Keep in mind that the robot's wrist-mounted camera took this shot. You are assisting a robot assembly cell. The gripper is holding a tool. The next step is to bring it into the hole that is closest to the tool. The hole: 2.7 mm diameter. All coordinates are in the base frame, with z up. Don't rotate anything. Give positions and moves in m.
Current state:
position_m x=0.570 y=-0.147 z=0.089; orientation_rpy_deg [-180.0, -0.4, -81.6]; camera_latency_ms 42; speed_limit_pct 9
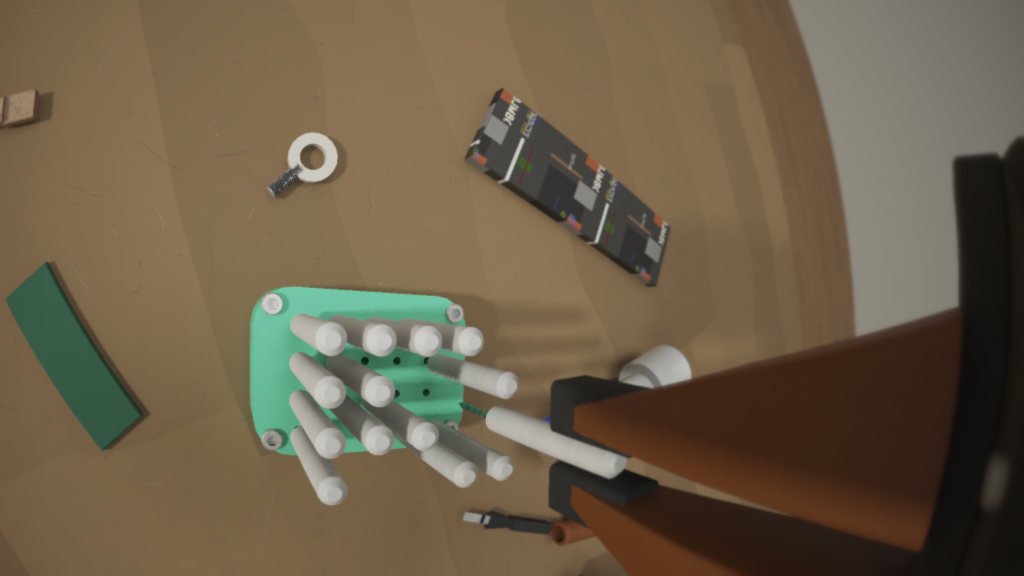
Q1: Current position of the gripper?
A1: x=0.570 y=-0.147 z=0.089
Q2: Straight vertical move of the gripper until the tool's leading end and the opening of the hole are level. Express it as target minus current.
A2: x=0.000 y=0.000 z=-0.024
